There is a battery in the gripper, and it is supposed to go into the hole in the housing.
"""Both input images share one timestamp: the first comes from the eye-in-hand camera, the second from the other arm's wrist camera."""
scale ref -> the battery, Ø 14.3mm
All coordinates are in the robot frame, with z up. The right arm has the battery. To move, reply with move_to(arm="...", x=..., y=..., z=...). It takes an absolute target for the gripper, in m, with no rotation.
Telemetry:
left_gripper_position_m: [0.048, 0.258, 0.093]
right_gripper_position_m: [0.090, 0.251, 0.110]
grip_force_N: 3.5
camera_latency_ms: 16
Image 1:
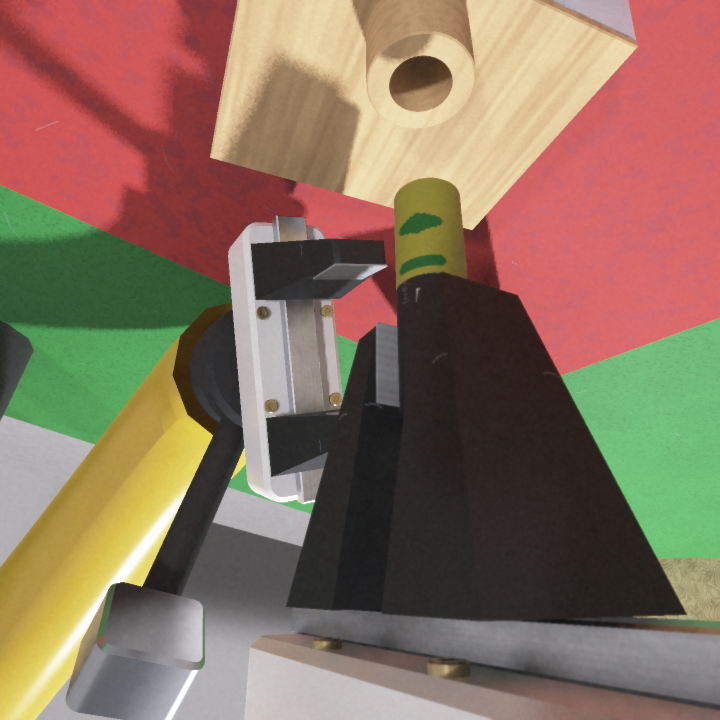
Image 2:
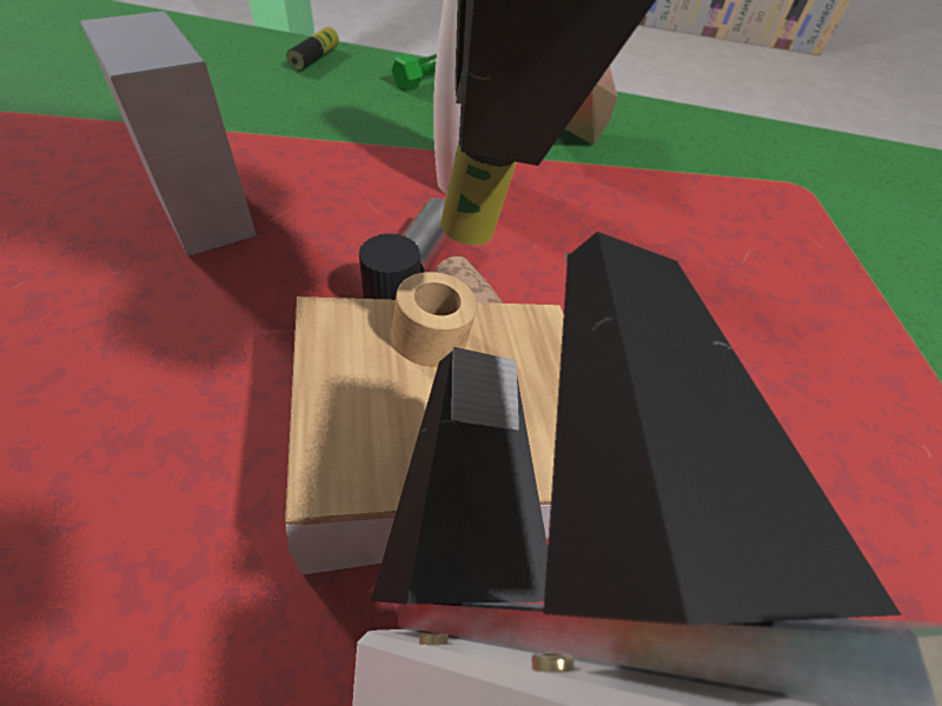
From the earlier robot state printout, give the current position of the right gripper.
[0.090, 0.251, 0.110]
